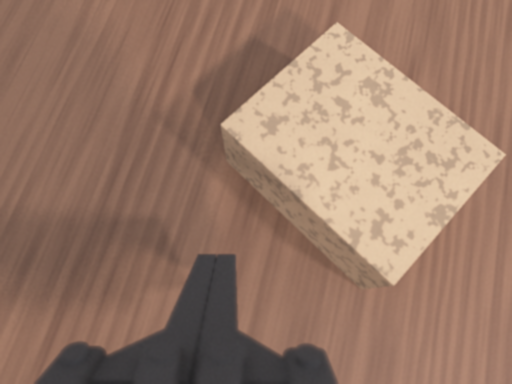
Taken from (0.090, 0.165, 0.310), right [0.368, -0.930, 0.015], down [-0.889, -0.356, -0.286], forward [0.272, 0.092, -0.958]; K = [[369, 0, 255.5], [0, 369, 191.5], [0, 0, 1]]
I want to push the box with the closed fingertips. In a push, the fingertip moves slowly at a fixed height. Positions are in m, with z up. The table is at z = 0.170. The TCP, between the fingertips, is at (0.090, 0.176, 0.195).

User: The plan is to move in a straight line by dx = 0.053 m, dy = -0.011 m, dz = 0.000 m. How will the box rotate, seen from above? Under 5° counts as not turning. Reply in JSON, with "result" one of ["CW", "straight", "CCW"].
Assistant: {"result": "CW"}

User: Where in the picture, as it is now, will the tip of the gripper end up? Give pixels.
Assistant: (309, 148)

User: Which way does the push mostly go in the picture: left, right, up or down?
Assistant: up

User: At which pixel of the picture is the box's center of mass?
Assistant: (349, 158)

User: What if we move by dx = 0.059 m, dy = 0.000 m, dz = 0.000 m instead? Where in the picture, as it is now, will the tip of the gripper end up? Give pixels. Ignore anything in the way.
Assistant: (284, 124)
